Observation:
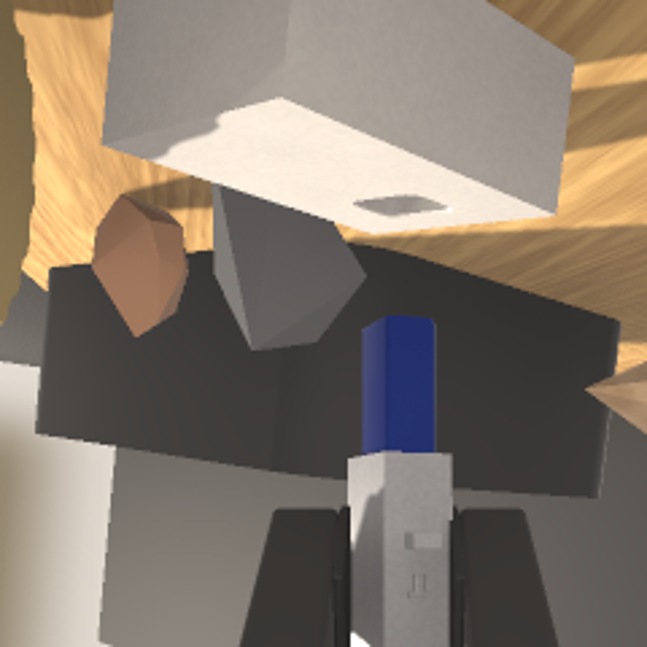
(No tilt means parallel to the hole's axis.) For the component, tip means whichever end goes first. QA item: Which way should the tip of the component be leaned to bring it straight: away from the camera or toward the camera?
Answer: The tip should be leaned 5° toward the camera.

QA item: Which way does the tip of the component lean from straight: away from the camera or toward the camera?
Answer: The tip leans 5° away from the camera.

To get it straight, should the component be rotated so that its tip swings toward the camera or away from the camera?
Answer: Toward the camera

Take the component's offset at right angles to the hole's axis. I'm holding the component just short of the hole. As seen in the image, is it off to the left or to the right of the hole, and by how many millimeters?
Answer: To the right, 1 mm

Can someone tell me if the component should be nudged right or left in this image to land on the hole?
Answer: It should be nudged left.

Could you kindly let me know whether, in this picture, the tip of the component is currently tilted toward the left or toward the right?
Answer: The tip is tilted toward the left.

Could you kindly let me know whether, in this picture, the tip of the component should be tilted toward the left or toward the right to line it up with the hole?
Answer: The tip should be tilted toward the right.

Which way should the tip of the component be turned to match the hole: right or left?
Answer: Right

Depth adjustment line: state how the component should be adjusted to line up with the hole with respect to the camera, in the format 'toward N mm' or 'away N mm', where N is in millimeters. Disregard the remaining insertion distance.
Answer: toward 6 mm
